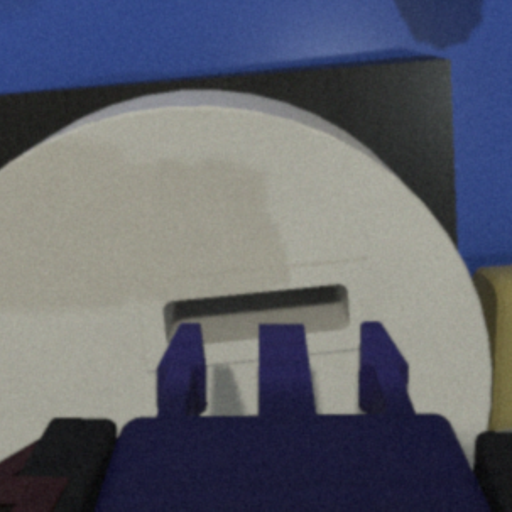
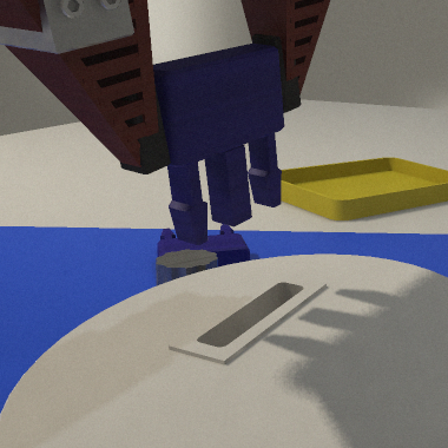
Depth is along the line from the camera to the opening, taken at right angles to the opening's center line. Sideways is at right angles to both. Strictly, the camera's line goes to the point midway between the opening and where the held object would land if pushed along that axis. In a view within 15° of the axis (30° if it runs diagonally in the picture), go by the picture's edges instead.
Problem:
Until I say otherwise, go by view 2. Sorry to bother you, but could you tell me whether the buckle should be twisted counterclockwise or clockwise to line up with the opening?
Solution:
Counterclockwise
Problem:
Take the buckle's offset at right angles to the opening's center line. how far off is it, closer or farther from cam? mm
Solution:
farther, 8 mm
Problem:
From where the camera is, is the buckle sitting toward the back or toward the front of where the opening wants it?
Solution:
back
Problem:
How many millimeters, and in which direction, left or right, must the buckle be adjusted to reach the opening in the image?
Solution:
3 mm, right
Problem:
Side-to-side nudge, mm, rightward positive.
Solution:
3 mm
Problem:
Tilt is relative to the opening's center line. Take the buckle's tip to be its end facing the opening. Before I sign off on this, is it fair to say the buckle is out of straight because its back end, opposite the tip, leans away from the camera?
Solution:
No
